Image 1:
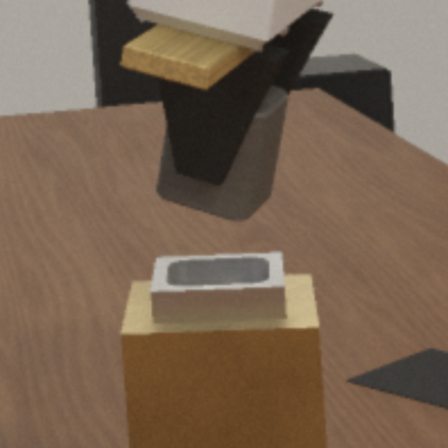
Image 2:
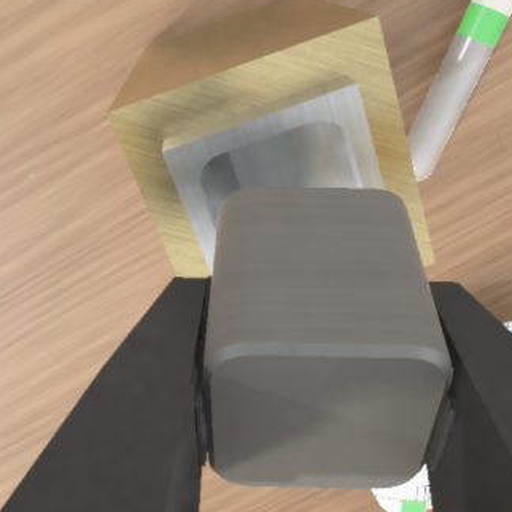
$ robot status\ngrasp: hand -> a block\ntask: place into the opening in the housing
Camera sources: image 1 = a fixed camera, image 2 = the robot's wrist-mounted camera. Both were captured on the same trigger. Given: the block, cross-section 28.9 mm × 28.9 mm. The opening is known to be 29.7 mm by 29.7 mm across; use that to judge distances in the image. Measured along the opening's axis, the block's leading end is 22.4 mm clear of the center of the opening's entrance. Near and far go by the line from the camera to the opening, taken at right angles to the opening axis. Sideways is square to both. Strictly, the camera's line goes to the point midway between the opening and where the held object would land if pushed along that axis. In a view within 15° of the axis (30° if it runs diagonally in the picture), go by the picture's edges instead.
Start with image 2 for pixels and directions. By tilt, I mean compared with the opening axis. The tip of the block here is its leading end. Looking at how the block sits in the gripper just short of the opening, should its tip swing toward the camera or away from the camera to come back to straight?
Its tip should swing 13° away from the camera.
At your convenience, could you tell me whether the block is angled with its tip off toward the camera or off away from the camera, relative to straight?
Toward
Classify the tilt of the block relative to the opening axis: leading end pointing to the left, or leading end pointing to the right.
Right
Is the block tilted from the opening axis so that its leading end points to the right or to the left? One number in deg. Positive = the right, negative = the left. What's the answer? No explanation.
11
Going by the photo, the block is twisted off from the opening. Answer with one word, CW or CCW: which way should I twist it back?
CCW
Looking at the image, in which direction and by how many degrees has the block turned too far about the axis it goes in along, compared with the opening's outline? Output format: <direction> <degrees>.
clockwise 18
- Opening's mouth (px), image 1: (217, 271)
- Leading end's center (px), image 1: (213, 195)
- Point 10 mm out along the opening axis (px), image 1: (215, 237)
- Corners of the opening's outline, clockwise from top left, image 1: (169, 260), (268, 256), (270, 282), (165, 287)
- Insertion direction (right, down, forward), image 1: [0.08, 1.00, 0.05]
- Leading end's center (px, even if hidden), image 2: (308, 258)
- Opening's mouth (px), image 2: (288, 209)
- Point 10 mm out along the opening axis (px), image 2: (296, 228)
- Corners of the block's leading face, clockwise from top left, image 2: (224, 187), (404, 190), (380, 318), (227, 315)
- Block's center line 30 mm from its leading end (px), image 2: (320, 411)
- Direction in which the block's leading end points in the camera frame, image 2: [0.02, -0.64, 0.77]
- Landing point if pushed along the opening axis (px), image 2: (290, 210)
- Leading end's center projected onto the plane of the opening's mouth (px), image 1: (218, 271)
